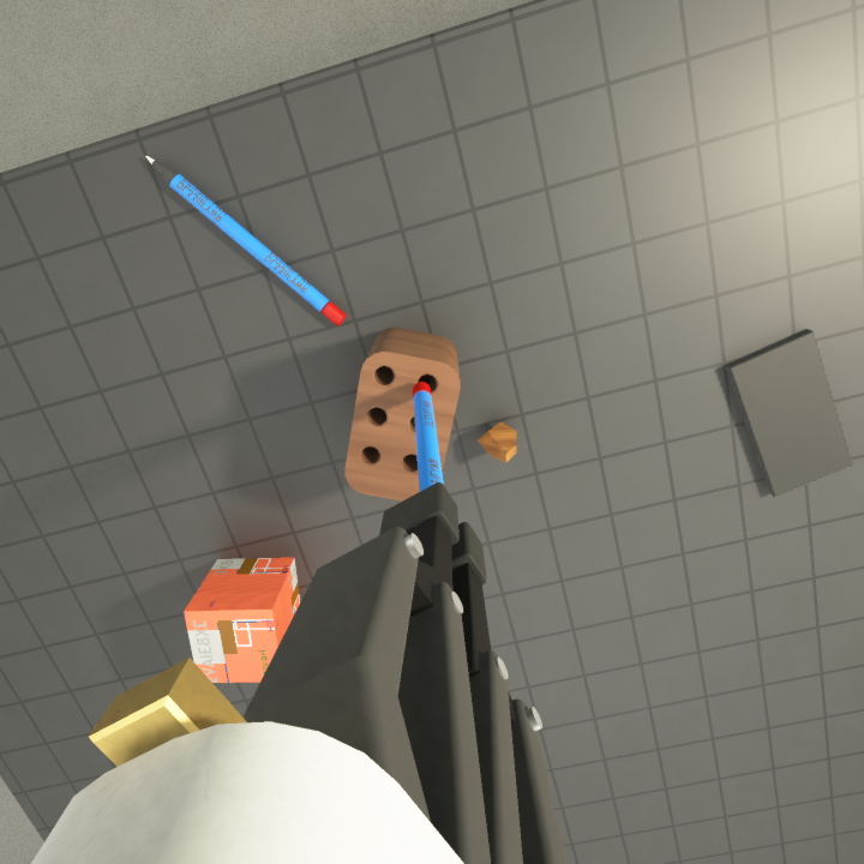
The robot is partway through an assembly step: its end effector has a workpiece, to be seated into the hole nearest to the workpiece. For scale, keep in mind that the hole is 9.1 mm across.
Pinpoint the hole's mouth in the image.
[427, 384]

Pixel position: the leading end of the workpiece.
[421, 389]

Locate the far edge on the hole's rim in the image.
[426, 393]

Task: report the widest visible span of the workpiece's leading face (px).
13 px

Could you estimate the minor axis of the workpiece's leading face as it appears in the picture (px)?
12 px

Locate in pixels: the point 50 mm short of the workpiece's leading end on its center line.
[426, 434]

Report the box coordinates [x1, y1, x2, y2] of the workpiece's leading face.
[414, 383, 427, 395]

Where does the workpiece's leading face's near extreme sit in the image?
[422, 383]

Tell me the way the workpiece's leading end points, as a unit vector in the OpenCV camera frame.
[-0.05, -0.41, 0.91]

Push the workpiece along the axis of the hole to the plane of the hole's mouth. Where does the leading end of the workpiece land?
[421, 387]

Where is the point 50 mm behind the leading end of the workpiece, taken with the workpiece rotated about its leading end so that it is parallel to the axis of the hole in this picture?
[417, 424]

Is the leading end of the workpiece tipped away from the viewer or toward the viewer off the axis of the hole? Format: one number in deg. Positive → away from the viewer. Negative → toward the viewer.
-4

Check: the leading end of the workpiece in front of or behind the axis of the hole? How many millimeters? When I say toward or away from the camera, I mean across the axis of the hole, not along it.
Behind, 1.8 mm

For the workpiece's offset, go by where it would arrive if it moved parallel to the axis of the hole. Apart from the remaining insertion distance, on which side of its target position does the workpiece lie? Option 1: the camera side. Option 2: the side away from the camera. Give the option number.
2
